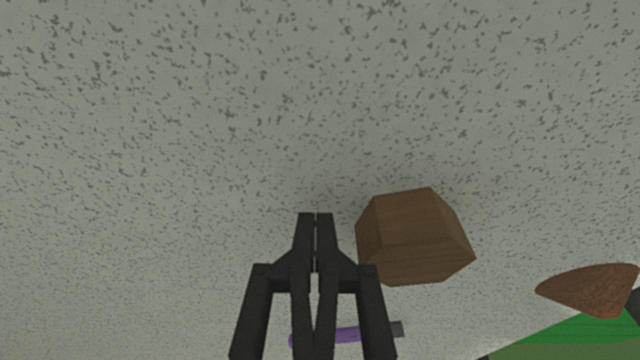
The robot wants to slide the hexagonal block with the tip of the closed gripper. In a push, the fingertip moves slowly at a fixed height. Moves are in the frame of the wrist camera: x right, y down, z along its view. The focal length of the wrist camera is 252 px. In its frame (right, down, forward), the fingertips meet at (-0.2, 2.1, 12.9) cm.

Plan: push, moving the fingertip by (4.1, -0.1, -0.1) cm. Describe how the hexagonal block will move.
It slides, and turns clockwise by about 20° (seen from above).

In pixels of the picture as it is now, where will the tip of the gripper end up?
(396, 219)

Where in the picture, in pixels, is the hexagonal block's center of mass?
(408, 240)
